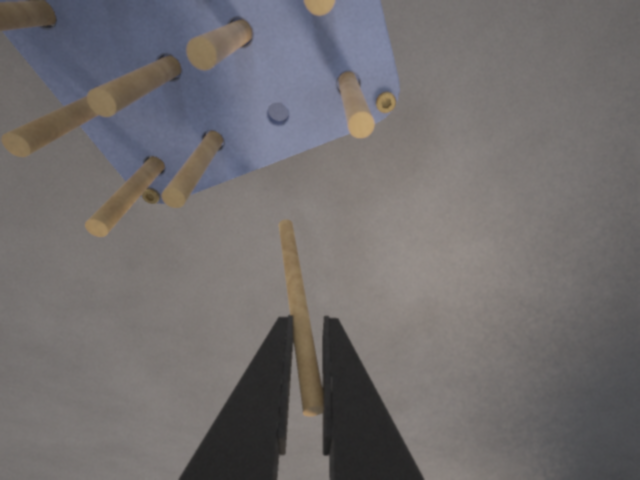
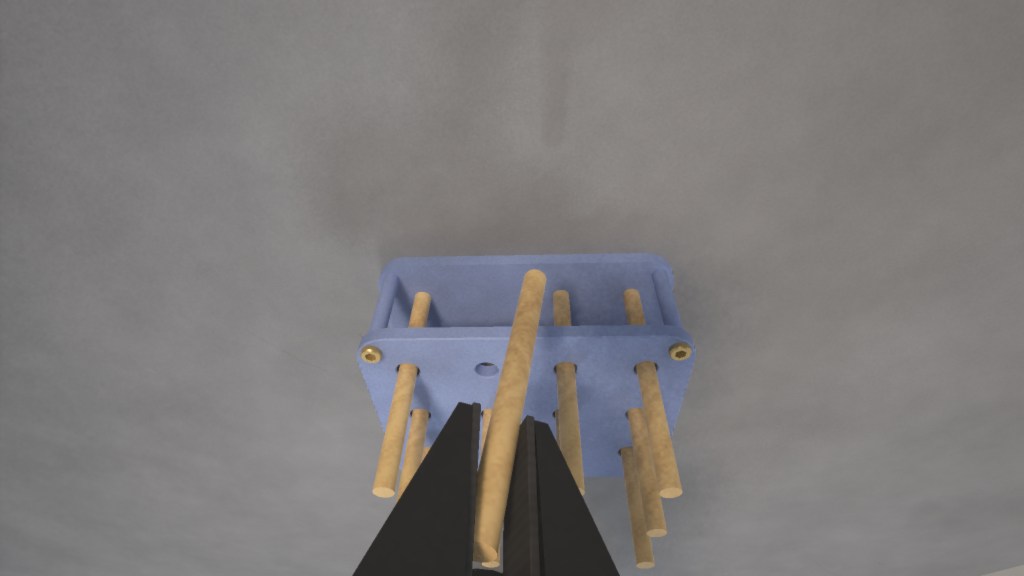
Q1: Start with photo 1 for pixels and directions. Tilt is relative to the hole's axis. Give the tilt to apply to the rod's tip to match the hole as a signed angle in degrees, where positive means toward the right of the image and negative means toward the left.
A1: +11°
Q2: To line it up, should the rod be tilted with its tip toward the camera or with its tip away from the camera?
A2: Tilt it 3° with its tip away from the camera.
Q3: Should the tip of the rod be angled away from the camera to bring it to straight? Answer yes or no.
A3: yes
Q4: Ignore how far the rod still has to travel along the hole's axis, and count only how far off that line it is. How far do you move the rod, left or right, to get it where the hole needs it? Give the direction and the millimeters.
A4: 10 mm left
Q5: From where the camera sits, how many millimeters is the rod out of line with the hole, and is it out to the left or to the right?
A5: 10 mm, to the right
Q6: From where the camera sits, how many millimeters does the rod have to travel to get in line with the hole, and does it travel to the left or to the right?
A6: 10 mm, to the left
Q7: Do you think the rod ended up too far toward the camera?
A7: No
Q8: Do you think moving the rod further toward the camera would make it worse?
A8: No
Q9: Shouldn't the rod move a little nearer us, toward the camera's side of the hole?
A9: Yes
